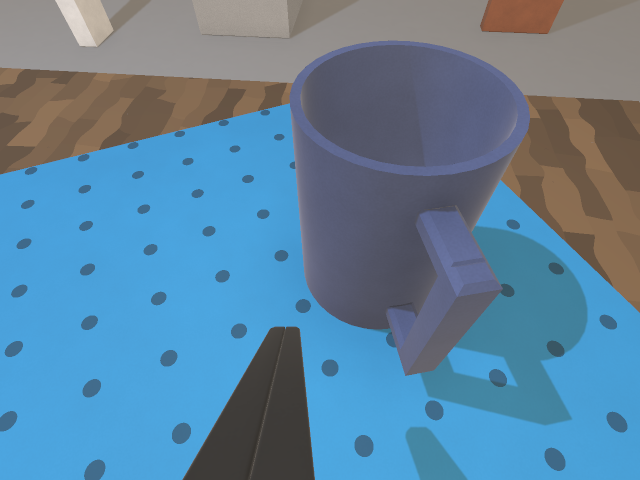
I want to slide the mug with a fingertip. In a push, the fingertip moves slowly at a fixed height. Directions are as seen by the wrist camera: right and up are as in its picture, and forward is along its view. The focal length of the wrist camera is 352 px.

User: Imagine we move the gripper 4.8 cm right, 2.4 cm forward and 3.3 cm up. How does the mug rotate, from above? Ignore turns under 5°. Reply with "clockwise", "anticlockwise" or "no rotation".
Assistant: anticlockwise

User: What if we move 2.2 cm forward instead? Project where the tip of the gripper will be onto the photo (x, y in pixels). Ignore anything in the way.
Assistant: [292, 316]

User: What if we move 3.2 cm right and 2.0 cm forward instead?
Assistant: [388, 317]

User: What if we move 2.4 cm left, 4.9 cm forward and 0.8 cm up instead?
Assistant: [239, 281]

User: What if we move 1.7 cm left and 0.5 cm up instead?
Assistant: [222, 316]

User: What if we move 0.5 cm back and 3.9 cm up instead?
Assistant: [283, 185]

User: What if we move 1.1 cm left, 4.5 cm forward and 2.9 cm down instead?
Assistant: [270, 376]

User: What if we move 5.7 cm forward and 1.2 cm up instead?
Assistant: [298, 270]

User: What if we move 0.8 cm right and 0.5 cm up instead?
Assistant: [315, 316]
